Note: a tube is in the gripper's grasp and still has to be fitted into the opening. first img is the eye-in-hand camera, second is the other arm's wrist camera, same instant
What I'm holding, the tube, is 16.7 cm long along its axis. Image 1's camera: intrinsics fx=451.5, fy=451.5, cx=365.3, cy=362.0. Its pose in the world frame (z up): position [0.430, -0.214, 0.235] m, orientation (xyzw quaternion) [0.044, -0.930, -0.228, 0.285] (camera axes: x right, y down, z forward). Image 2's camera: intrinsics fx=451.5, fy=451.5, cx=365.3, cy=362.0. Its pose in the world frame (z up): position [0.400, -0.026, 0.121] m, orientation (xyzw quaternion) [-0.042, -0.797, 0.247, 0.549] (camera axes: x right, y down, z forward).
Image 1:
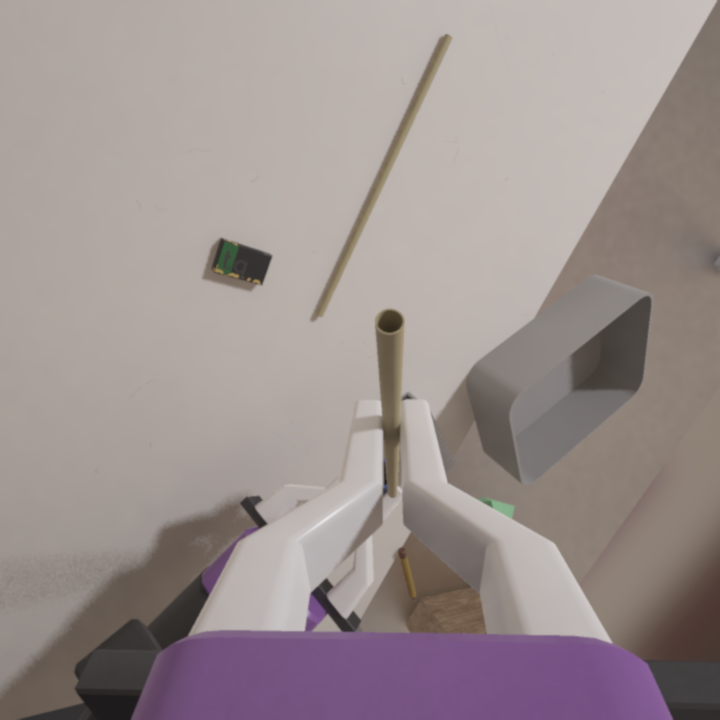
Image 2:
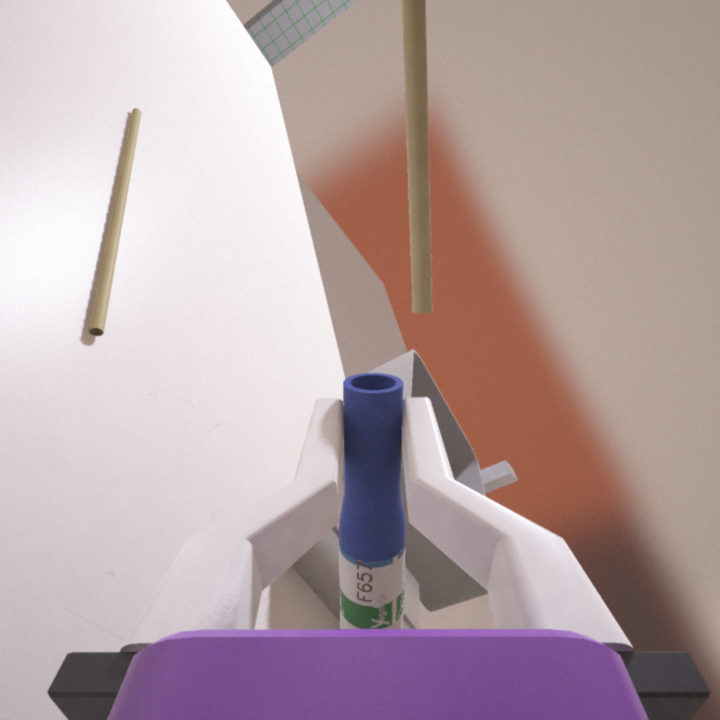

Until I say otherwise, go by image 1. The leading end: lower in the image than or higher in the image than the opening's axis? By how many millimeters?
lower, 13.4 mm

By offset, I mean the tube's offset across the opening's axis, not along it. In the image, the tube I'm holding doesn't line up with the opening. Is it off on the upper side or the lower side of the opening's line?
lower

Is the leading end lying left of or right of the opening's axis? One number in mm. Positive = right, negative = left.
2.9

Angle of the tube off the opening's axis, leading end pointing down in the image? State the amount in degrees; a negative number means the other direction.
1
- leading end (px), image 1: (392, 493)
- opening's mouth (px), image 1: (383, 473)
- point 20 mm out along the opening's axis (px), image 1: (386, 465)
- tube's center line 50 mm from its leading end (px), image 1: (392, 472)
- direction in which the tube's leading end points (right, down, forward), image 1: [0.06, 0.42, 0.90]
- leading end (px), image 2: (422, 311)
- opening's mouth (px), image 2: (373, 382)
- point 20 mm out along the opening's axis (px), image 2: (373, 308)
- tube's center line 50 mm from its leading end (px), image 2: (415, 71)
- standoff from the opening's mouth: 20.7 mm
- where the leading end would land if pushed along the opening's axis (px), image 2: (419, 391)
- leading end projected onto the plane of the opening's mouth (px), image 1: (389, 498)

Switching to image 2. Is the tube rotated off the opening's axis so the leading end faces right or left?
right

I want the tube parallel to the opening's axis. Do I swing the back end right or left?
right
